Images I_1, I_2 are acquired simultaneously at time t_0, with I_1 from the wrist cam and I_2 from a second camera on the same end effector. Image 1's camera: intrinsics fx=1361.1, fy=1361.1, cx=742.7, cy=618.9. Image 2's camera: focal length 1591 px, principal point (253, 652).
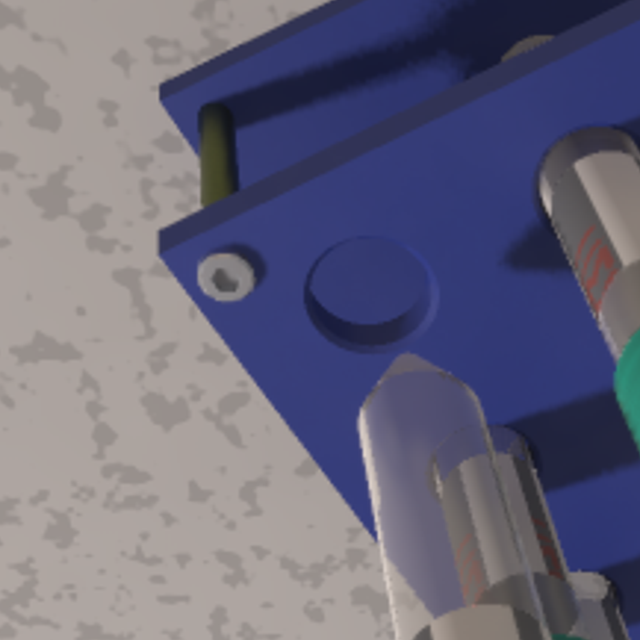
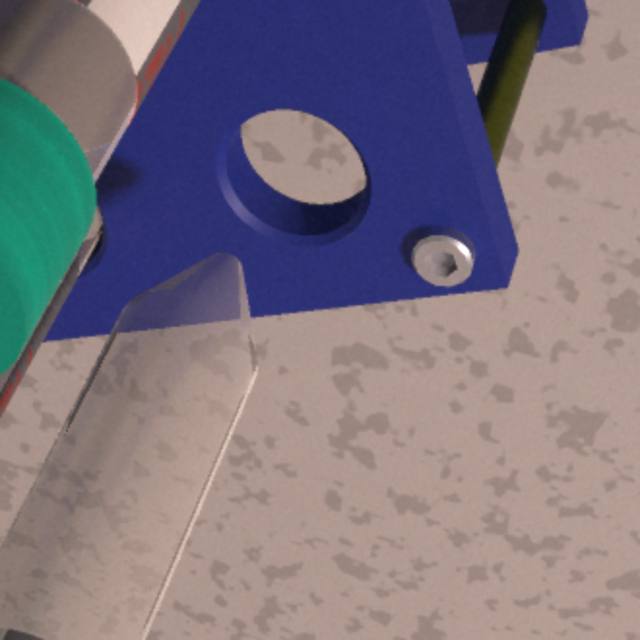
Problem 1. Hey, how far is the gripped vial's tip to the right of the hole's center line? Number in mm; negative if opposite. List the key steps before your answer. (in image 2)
Tip at (225, 266), hole at (293, 179)
Gap along the axis ≈ 16.3 mm
Pushed straight in, it lands at (271, 169)
Its miss has a component of 24.1 px to the left
Scale that way ≈ 9.66 px/mm
Offset = 24.1 / 9.66 = 2.5 mm
=> -2.5
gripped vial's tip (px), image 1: (408, 365)
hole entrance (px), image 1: (372, 296)
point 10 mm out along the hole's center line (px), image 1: (381, 336)
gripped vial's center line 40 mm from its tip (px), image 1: (457, 574)
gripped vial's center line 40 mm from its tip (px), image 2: (85, 564)
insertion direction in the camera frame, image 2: [0.28, -0.76, 0.58]
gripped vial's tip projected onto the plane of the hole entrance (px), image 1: (392, 299)
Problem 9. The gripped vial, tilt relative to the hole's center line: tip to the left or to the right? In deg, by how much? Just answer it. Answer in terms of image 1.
0°
